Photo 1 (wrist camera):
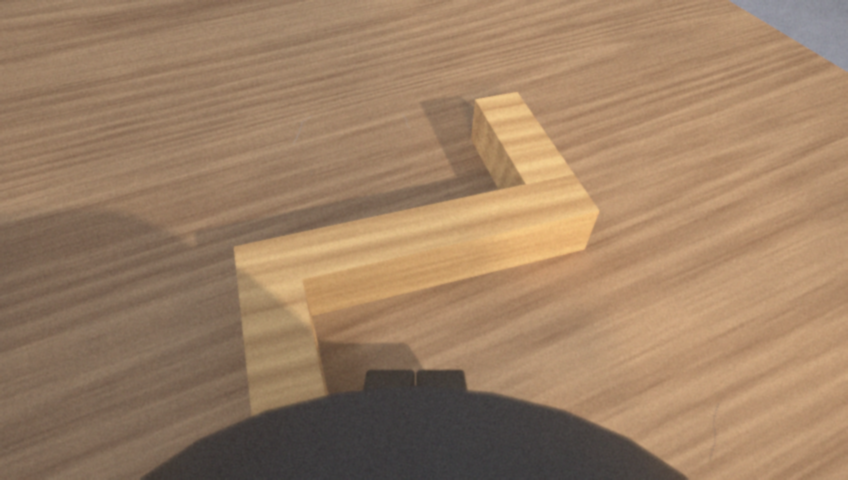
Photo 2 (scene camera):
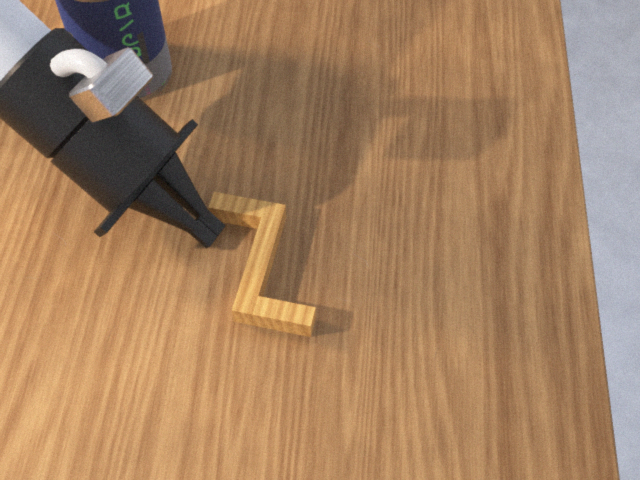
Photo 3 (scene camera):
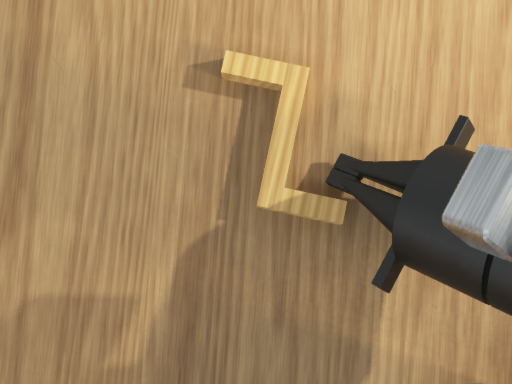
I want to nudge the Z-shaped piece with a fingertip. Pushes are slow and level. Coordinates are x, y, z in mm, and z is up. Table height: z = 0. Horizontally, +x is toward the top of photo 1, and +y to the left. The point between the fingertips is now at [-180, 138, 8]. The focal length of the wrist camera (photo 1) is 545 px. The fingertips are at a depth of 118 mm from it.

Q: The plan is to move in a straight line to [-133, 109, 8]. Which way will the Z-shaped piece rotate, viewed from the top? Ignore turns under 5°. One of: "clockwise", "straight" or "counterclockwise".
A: counterclockwise

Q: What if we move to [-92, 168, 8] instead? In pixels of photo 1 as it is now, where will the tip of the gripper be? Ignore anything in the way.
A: [325, 123]
